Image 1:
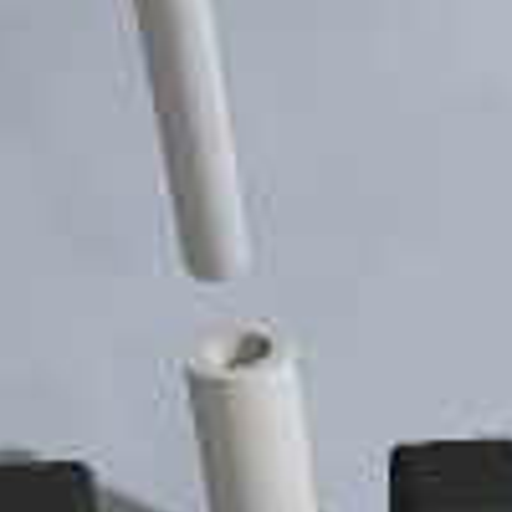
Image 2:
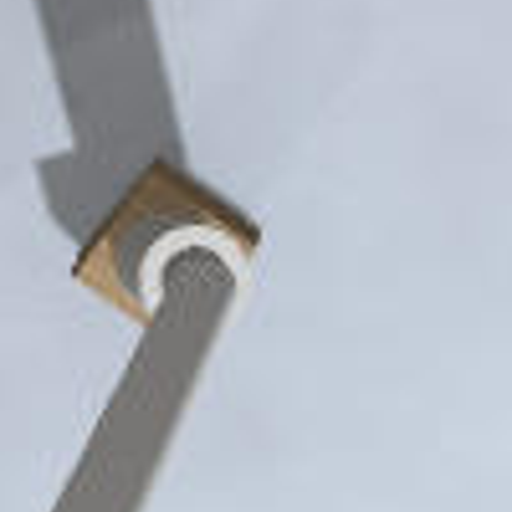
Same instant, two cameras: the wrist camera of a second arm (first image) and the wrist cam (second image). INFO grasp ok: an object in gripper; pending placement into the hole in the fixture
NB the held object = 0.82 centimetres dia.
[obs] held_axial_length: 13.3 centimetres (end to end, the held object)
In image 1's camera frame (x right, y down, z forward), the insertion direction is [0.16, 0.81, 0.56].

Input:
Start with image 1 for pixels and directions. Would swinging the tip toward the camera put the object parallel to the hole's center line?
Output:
yes
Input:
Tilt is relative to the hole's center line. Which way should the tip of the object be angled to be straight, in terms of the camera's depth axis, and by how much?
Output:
Toward the camera, 23°
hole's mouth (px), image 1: (237, 350)
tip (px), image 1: (216, 257)
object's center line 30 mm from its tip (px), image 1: (187, 88)
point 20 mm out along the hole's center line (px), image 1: (214, 211)
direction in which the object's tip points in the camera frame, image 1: [0.13, 0.53, 0.83]
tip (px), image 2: (204, 289)
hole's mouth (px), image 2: (195, 281)
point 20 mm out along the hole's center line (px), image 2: (218, 295)
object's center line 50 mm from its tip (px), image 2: (123, 462)
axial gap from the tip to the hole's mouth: 14 mm
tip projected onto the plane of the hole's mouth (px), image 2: (189, 279)
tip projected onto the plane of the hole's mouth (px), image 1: (232, 353)
